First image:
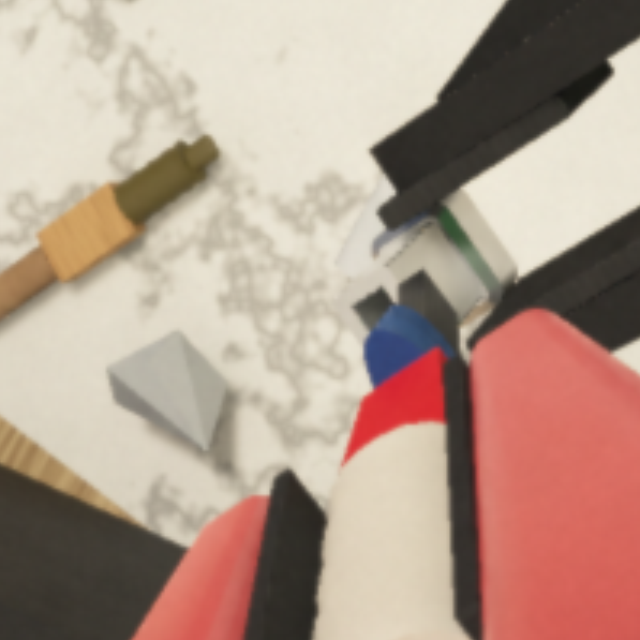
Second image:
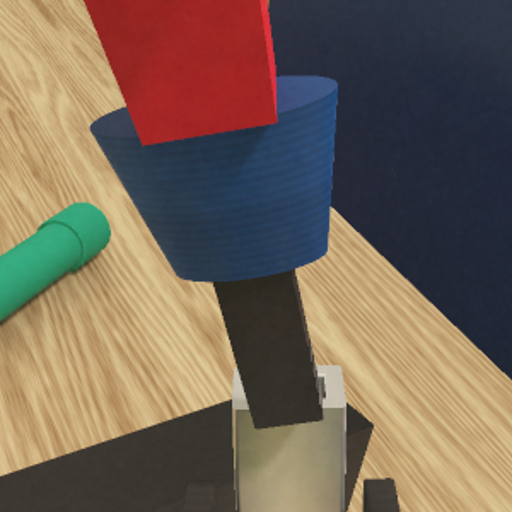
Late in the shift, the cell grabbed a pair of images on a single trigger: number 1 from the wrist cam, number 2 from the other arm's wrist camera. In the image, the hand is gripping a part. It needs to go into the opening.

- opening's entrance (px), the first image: [386, 324]
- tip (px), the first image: [427, 298]
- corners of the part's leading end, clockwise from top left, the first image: [397, 284], [423, 266], [457, 313], [432, 330]
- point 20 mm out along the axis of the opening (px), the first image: [308, 406]
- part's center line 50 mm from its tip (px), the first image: [435, 576]
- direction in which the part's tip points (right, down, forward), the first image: [0.02, -0.20, 0.98]
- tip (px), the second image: [289, 412]
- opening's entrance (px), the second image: [288, 386]
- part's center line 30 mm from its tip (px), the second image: [193, 34]
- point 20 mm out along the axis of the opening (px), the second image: [285, 140]
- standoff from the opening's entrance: 0.8 mm
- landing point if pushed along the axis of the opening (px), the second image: [289, 421]
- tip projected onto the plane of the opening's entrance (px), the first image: [430, 295]
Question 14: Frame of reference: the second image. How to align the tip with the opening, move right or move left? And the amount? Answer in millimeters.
0.0 mm
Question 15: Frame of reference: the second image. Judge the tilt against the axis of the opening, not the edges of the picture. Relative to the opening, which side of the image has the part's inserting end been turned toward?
Right
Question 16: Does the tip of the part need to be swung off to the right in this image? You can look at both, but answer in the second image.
No.
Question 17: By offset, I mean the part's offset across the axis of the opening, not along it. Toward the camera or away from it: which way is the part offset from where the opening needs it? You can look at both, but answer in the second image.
Toward
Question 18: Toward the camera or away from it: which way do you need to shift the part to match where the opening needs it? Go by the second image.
Away
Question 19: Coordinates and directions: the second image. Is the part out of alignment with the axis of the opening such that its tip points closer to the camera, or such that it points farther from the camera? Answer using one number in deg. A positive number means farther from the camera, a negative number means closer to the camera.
13.0
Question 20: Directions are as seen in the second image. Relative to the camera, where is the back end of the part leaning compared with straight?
Toward the camera
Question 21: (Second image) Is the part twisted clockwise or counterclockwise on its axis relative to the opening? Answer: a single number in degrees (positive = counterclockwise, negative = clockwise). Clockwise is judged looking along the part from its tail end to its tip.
-1.1
